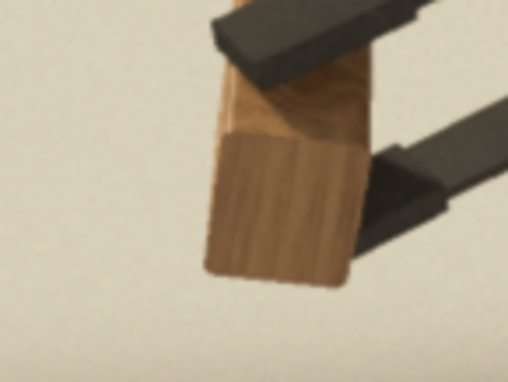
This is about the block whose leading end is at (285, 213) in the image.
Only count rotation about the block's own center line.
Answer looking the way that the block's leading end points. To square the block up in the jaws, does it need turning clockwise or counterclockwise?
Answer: Clockwise
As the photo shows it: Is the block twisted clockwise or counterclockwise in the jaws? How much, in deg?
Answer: Clockwise, 16.1 deg
